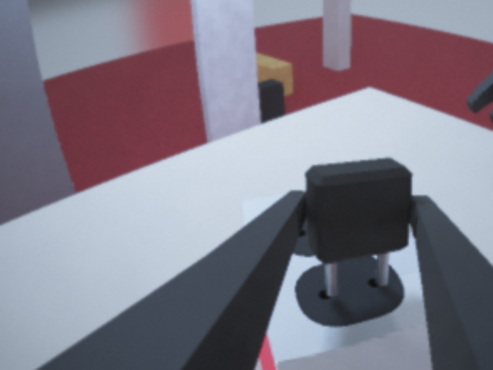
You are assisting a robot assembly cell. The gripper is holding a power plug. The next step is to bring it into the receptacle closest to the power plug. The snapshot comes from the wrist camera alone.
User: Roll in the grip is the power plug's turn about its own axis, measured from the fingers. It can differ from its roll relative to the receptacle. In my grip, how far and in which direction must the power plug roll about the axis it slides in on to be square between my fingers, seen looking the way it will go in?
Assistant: 24° clockwise
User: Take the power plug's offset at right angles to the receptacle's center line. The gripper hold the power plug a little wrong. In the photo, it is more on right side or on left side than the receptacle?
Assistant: Right side
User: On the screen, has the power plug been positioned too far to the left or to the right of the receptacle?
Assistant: It has been positioned too far to the right.
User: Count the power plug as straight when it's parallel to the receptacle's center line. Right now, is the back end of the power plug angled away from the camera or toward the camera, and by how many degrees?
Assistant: Away from the camera, 14 degrees
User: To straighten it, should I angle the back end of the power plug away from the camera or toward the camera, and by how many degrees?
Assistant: Toward the camera, 14 degrees
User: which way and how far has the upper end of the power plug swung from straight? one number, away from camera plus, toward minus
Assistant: +14°
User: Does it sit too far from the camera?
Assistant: No.
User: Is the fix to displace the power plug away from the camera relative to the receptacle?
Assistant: Yes
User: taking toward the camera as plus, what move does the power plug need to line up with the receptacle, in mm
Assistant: -1.6 mm
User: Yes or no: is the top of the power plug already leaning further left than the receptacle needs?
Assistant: yes
